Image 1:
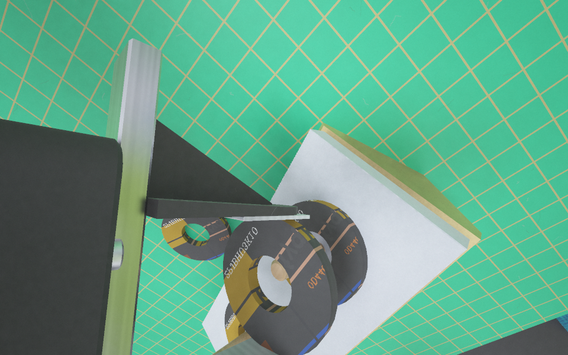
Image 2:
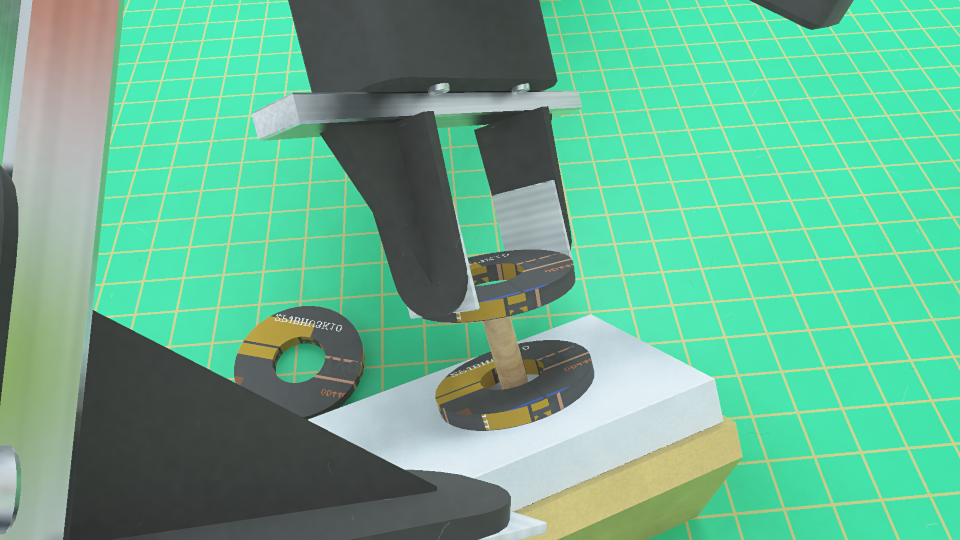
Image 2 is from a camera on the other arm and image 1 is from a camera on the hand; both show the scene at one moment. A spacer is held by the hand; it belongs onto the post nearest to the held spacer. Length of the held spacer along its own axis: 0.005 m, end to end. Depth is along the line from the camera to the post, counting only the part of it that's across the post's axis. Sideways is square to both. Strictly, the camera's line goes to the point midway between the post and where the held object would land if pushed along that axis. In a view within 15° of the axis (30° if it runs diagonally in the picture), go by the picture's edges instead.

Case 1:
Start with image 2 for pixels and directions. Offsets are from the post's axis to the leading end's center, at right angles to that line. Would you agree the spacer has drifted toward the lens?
Yes
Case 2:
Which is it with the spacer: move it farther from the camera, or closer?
Move it farther from the camera, 2 mm.
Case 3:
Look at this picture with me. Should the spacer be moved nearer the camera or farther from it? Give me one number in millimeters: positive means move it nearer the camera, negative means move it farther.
-2 mm
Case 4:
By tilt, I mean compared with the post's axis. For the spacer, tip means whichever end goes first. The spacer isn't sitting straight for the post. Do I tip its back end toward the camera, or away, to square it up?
Away
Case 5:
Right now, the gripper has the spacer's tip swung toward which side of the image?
Left
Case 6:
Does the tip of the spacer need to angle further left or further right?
Further right
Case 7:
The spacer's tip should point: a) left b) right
b
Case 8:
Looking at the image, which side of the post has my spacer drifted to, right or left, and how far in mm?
Right, 1 mm
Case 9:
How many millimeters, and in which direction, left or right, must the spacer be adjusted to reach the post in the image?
1 mm, left
